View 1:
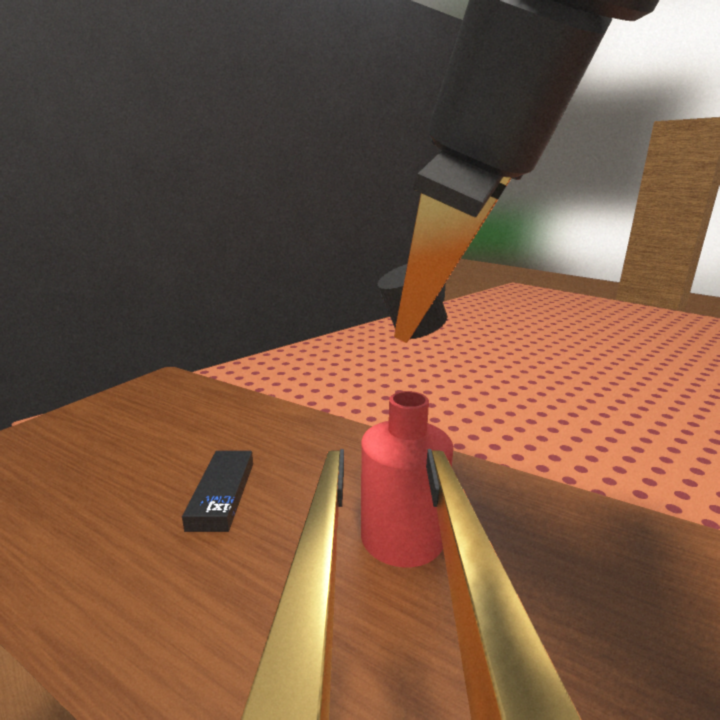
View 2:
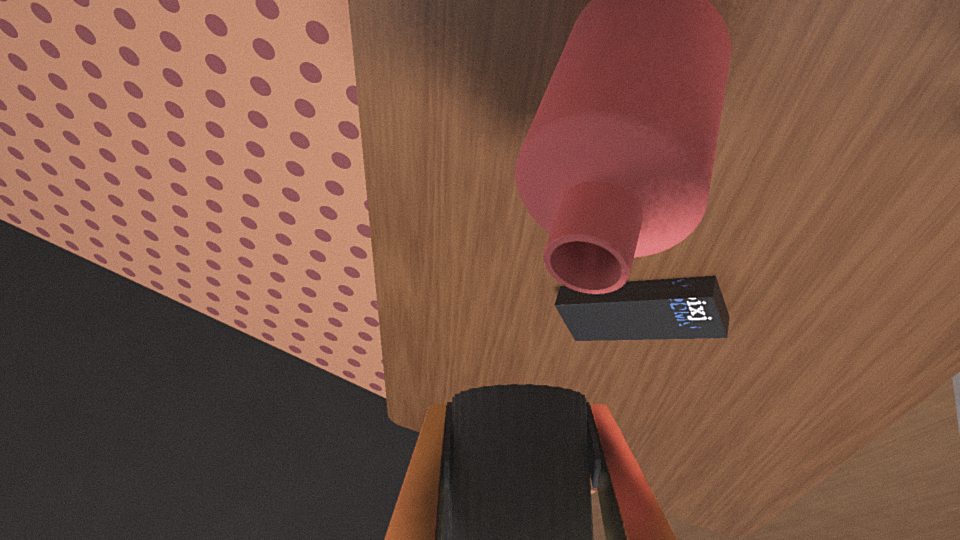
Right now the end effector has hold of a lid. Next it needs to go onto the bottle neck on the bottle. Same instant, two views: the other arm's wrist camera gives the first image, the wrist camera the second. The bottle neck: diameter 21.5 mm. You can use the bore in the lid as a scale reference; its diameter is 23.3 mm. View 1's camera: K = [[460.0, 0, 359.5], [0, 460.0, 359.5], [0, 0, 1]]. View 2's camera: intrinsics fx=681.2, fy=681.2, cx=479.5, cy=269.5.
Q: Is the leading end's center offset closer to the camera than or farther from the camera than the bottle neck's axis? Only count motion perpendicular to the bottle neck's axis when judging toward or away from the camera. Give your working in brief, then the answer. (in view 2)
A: View 2: leading end at (518, 399), bottle neck at (585, 266)
View 1: leading end at (421, 324), bottle neck at (409, 399)
Let g be the gap along the axis, d the offset away from view 2's camera, and s the offset to the right in view 2
s ≈ -5.4 mm
In view 2 it looks 30.0 mm out along the axis: 0.77 g + 0.64 d + 0.01 s = 30.0
In view 1 it looks 4.6 mm across the axis (right is positive): -0.91 d - 0.42 s = 4.6
Solving: g = 41.2 mm, d = -2.6 mm
So: closer
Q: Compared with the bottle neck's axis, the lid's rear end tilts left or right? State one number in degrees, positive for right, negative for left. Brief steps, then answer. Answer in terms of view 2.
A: Leading end at (518, 399)
20 mm back along its center line: (520, 502)
If it were straight, that would be at (489, 490)
The difference has a component of 32.8 px right
At about 5.29 px/mm, that's 32.8 / 5.29 = 6.2 mm
Its rear end leans asin(6.2 / 20) = 18° that way, so its leading end points left
So: +18
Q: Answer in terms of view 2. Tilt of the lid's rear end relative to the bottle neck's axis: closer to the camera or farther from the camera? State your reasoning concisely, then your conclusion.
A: If it were straight, the lid would be seen about 62° from end-on
It's seen about 78° from end-on
Its rear end leans 78 - 62 = 16° farther from the camera, so its leading end points closer to the camera
So: farther
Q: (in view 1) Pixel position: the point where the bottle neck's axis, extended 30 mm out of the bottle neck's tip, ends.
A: (411, 347)
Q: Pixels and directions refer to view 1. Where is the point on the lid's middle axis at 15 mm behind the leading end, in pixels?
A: (412, 299)
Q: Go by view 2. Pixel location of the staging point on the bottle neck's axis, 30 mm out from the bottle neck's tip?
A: (555, 368)
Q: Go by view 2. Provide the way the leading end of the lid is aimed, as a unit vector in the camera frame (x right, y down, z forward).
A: [0.01, -0.92, 0.39]
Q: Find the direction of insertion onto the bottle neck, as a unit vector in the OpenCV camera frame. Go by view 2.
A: [0.31, -0.74, 0.60]
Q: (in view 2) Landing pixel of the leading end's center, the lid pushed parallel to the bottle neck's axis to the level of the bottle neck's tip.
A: (565, 253)
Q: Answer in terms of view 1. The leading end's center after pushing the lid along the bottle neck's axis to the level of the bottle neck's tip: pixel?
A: (417, 396)
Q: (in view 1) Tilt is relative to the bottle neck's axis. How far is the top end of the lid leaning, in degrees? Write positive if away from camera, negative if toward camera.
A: -11°
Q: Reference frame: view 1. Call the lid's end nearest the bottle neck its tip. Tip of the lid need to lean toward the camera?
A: Yes
